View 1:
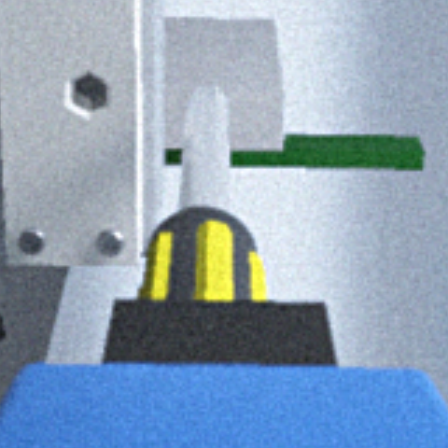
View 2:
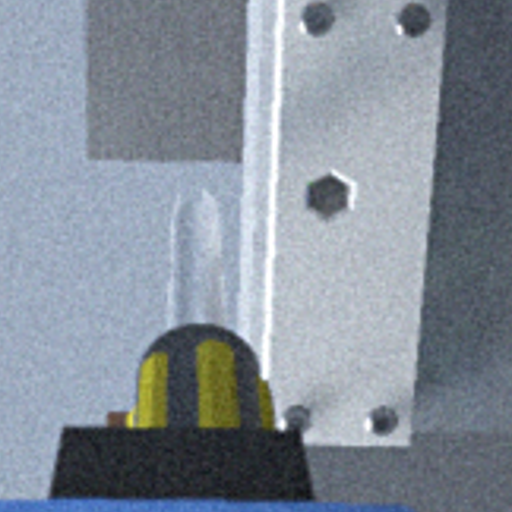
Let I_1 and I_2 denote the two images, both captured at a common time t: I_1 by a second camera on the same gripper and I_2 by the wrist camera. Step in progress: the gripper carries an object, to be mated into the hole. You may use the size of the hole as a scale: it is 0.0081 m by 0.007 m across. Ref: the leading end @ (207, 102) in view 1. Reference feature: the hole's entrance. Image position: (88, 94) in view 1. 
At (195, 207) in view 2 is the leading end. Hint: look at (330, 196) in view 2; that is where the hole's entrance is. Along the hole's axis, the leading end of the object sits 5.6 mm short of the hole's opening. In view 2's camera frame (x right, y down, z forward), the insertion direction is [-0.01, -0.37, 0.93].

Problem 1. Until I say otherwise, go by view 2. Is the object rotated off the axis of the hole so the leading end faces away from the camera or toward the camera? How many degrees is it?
away, 1°

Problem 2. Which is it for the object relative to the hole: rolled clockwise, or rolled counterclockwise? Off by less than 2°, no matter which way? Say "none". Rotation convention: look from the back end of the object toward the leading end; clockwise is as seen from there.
clockwise
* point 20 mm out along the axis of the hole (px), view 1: (76, 125)
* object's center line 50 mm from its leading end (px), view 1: (204, 201)
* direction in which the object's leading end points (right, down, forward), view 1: [0.00, -0.35, 0.94]
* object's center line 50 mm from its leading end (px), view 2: (197, 317)
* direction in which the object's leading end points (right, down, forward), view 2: [0.00, -0.35, 0.94]
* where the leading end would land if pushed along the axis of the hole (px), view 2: (194, 196)
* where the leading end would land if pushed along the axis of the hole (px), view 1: (208, 94)

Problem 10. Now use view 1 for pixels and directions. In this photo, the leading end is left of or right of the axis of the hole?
right

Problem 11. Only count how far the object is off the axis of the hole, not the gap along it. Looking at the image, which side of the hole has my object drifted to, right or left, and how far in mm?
Right, 22.7 mm
